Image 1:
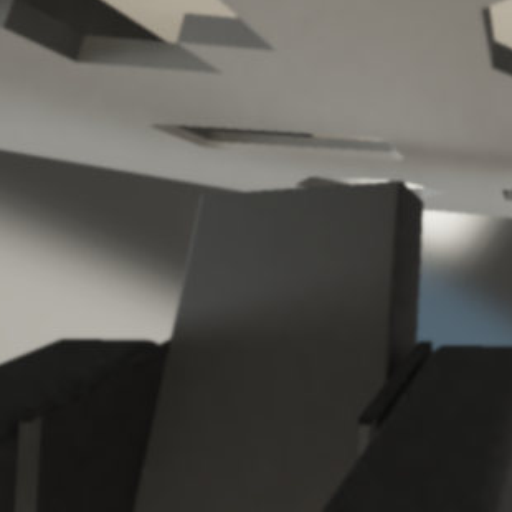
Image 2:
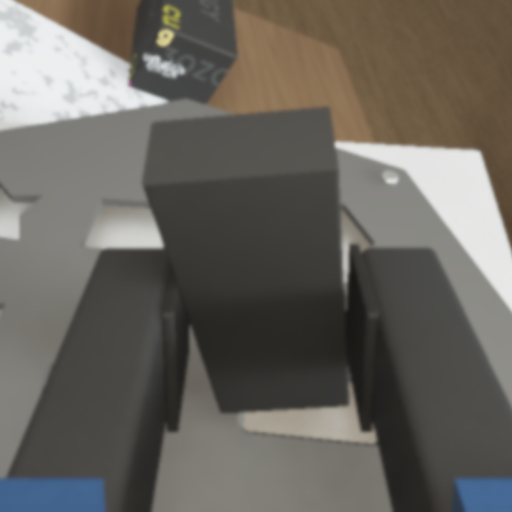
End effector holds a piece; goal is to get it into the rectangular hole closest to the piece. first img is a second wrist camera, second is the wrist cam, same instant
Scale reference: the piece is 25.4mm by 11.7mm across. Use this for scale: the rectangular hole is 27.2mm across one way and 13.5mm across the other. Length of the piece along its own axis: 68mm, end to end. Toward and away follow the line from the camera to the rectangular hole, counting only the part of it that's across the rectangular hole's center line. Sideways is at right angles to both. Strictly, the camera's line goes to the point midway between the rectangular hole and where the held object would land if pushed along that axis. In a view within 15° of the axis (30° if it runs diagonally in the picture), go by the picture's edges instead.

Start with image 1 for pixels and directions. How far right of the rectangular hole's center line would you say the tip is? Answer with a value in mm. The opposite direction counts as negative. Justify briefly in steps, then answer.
Tip at (321, 199), rectangular hole at (289, 143)
Gap along the axis ≈ 7.9 mm
Pushed straight in, it lands at (331, 145)
Its miss has a component of 41.0 px right
Scale that way ≈ 7.9 px/mm
Offset = 41.0 / 7.9 = 5.2 mm
So: 5.2

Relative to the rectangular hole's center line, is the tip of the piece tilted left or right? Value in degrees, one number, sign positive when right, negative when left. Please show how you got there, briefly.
Tip at (321, 199)
30 mm back along its center line: (290, 441)
If it were straight, that would be at (278, 436)
The difference has a component of 11.4 px right
At about 9.46 px/mm, that's 11.4 / 9.46 = 1.2 mm
Its back end leans asin(1.2 / 30) = 2° that way, so its tip points left
So: -2

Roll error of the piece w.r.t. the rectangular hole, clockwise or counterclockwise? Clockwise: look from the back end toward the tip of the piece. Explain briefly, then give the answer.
Across its tip, its midline runs from (225, 206) to (414, 192)
Matched to the rectangular hole, that would run from (220, 203) to (416, 194)
So it's rolled about 6° counterclockwise
So: counterclockwise

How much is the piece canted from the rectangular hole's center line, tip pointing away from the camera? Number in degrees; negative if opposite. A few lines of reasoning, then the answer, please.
If it were straight, the piece would be seen about 84° from end-on
It's seen about 74° from end-on
Its back end leans 84 - 74 = 10° towards the camera, so its tip points away from the camera
So: 10

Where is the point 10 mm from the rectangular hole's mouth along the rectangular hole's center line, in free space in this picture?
(275, 213)

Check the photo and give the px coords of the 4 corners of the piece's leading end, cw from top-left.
(198, 194), (401, 180), (424, 203), (248, 216)

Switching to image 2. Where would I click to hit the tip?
(283, 379)

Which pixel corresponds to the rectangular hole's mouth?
(310, 401)

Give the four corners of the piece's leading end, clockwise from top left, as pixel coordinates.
(221, 354), (343, 347), (350, 406), (219, 414)

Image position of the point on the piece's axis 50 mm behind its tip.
(255, 227)

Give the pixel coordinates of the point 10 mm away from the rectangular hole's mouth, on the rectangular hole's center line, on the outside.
(313, 372)

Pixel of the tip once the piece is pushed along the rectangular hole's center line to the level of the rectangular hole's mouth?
(282, 402)

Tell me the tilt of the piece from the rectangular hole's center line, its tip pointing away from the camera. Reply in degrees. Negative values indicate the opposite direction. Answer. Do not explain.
9
